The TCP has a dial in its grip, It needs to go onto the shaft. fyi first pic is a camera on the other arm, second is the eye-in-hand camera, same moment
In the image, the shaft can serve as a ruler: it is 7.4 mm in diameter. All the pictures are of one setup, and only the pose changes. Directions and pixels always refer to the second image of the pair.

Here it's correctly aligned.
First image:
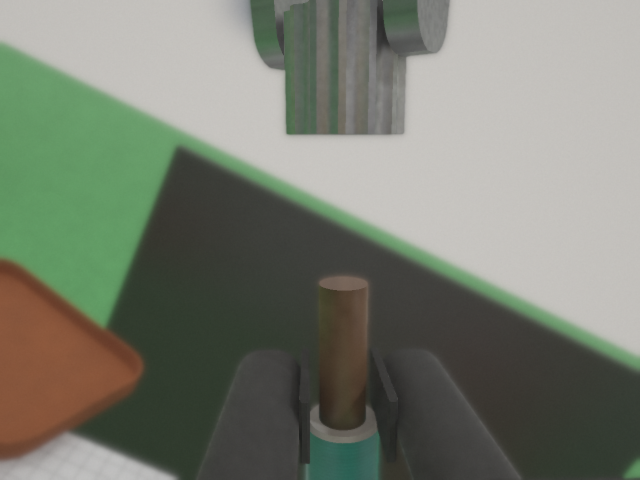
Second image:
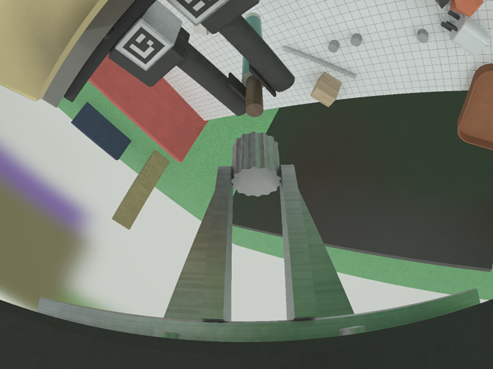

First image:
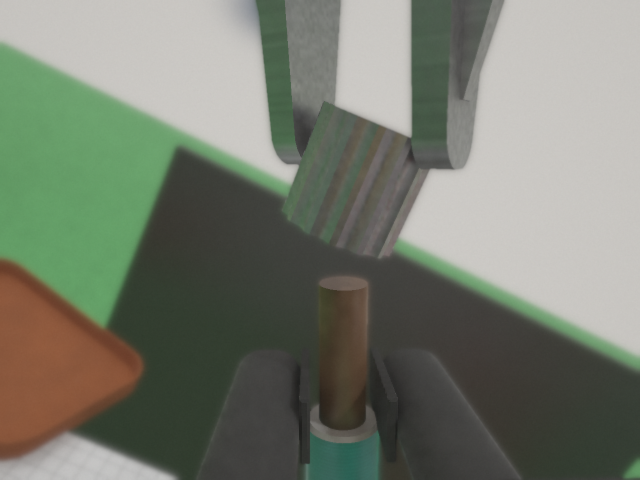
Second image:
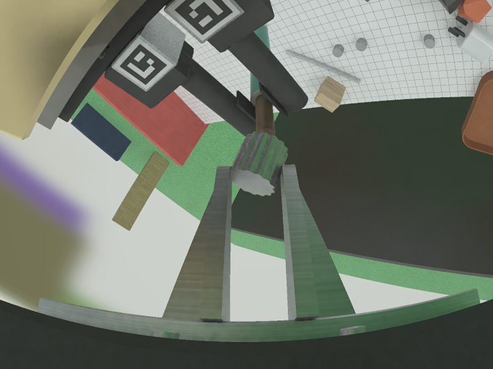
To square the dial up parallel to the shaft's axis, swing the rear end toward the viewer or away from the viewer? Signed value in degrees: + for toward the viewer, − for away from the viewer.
8
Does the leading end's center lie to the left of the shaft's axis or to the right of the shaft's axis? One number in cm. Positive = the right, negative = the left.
0.0

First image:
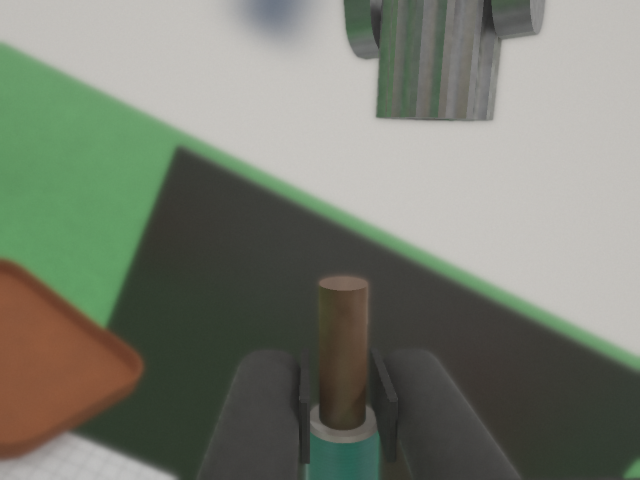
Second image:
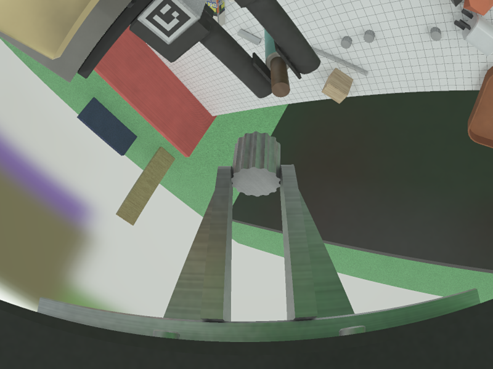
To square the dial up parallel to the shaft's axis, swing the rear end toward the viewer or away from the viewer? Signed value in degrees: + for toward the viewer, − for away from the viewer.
0
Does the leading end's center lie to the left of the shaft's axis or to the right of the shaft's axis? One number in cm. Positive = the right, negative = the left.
-1.0
